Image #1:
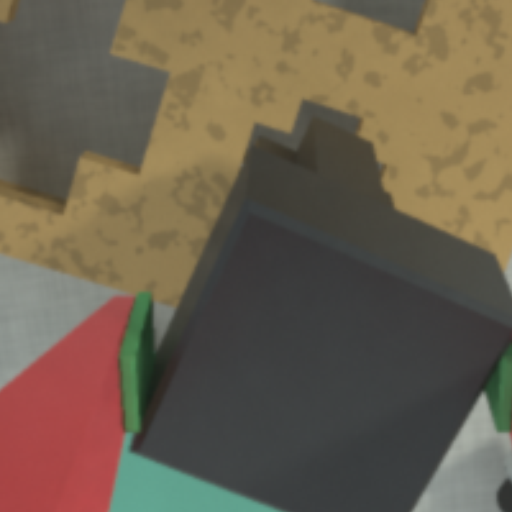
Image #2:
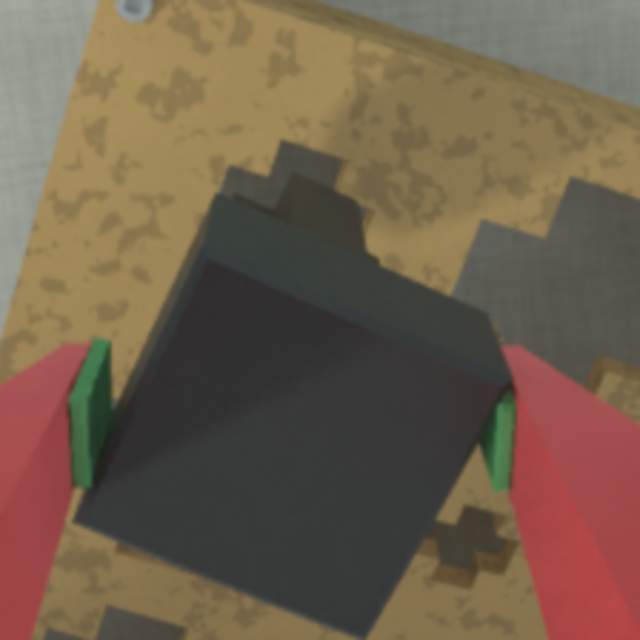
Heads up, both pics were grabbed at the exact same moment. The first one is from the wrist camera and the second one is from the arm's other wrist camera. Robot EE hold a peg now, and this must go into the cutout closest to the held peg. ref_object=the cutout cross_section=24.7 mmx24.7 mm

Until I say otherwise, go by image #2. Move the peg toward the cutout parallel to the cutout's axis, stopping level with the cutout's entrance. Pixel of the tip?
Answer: (291, 220)
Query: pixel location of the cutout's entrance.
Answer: (291, 219)
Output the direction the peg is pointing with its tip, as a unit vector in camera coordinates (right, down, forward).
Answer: [0.02, -0.19, 0.98]
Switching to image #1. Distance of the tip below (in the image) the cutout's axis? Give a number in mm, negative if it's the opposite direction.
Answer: -0.1
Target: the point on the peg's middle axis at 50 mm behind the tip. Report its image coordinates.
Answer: (317, 306)
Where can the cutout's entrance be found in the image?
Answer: (311, 173)
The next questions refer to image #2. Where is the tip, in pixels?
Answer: (291, 254)
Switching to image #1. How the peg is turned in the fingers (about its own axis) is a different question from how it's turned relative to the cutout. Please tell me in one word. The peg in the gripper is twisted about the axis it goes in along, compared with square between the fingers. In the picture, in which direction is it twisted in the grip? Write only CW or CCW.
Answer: CW
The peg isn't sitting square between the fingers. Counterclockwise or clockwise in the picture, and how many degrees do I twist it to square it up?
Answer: Counterclockwise, 25°
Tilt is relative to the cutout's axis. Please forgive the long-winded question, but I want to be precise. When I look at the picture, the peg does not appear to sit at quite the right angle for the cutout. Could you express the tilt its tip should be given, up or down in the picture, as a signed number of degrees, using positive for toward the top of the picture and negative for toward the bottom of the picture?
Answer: -5°
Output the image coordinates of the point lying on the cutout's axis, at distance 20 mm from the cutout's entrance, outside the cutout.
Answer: (312, 197)
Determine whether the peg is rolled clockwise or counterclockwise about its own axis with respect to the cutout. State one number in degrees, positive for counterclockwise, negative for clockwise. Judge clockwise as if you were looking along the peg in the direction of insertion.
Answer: -7
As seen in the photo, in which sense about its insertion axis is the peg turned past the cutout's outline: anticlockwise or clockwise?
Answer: clockwise
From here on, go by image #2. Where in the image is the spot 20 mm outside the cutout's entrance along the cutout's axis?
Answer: (291, 265)
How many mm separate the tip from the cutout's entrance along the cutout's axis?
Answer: 15.2 mm
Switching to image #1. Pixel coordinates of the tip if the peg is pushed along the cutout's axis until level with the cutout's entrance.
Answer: (311, 172)
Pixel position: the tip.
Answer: (312, 190)
